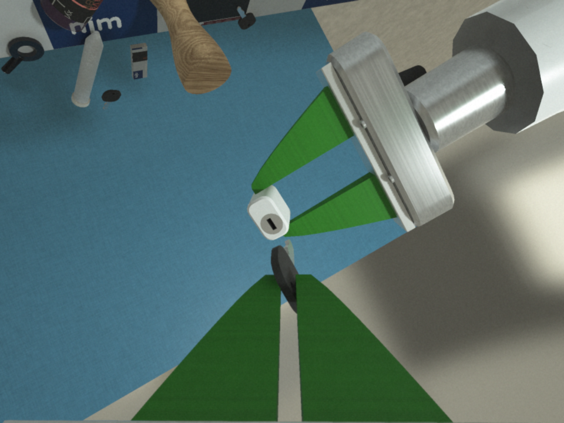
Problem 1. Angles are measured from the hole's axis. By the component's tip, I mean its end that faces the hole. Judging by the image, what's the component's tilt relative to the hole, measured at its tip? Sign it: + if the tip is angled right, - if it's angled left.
-3°
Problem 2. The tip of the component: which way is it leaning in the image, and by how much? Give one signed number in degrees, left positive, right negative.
3°
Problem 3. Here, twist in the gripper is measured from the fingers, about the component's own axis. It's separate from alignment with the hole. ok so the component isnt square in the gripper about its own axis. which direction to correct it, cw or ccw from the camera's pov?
cw
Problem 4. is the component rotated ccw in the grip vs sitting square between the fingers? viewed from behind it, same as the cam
yes
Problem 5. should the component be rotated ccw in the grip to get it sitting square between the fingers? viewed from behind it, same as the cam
no
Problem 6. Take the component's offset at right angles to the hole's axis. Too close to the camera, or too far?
Too close.
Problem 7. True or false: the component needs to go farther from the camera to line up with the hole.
True
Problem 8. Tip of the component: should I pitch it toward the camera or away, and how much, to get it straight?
Toward, 3°
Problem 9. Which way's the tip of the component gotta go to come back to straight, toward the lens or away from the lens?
Toward
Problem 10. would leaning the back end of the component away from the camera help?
yes
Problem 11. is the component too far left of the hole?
no
